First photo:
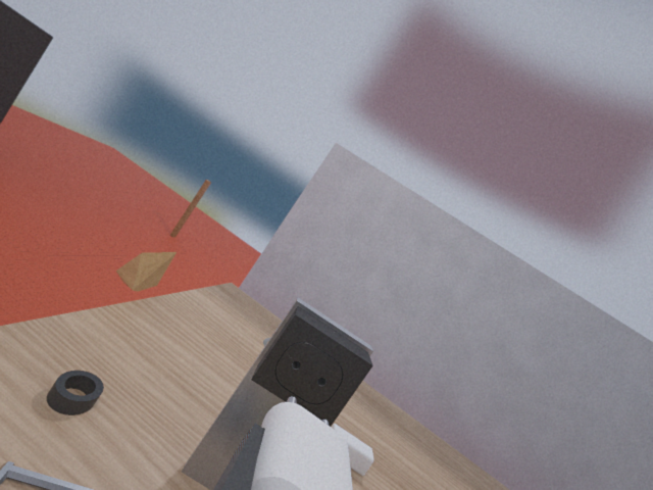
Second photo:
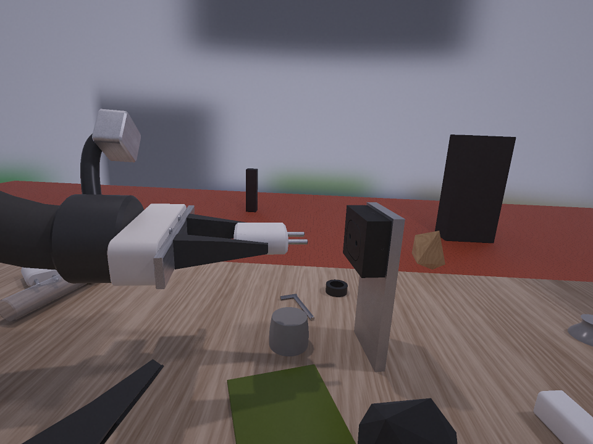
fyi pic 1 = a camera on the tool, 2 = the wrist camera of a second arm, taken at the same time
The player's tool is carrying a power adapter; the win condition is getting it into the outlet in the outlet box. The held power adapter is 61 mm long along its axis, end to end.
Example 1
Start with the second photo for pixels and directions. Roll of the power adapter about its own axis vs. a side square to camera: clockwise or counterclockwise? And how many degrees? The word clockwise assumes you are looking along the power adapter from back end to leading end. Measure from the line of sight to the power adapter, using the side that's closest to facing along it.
21° clockwise
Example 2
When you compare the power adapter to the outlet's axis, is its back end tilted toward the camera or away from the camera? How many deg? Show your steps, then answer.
If it were straight, the power adapter would be seen about 80° from end-on
It's seen about 81° from end-on
Its back end leans 81 - 80 = 1° away from the camera, so its leading end points toward the camera
Answer: 1° away
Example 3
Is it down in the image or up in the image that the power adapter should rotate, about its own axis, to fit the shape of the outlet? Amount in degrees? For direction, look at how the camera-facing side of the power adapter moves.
2° up
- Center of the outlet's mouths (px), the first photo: (309, 373)
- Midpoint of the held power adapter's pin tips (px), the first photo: (308, 411)
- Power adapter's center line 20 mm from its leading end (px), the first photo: (305, 439)
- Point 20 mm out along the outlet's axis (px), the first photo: (307, 390)
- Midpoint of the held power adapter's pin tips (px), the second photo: (305, 237)
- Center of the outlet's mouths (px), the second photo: (352, 239)
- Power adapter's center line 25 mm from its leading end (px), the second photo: (277, 238)
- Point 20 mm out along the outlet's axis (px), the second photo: (331, 240)
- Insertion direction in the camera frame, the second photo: [0.99, 0.00, 0.14]
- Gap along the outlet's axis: 43.2 mm
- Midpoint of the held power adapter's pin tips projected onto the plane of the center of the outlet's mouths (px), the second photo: (353, 237)
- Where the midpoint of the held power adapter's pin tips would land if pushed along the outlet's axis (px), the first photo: (311, 370)
